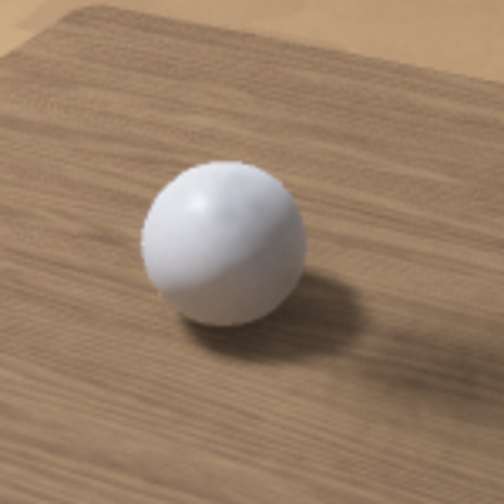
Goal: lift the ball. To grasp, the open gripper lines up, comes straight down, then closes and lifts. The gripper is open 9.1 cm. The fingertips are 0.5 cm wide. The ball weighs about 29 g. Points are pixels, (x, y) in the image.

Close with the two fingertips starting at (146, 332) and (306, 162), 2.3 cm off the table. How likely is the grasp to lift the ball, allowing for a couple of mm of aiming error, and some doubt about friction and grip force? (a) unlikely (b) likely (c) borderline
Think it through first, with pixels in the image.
Way in: clear.
The fingers overlap it by 2.3 cm from their tips.
Width at the pads: 4.4 cm
Once gripped, the pads press on it head-on.
Weight: about 29 g
Center of mass: (225, 243), 0.1 cm horizontally from the middle of where it's gripped
The pads can hold that.
Answer: b
